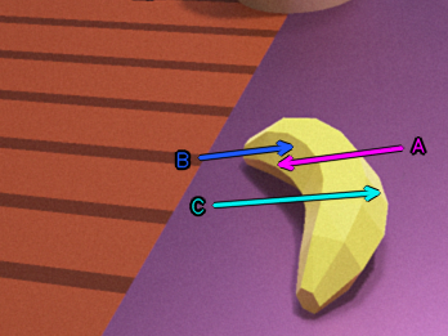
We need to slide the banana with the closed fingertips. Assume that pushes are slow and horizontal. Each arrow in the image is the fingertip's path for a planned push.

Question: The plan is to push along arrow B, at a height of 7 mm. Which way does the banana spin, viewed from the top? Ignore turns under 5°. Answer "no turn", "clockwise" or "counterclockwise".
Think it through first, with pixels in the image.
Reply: The push goes from [200, 157] to [289, 146].
In the image, it goes mostly right.
The center of mass is at [325, 190]. Projected to the push's height, it's at [326, 204].
The push's line passes above the center of mass.
Pushing right, above the center of mass, turns it clockwise.
Answer: clockwise
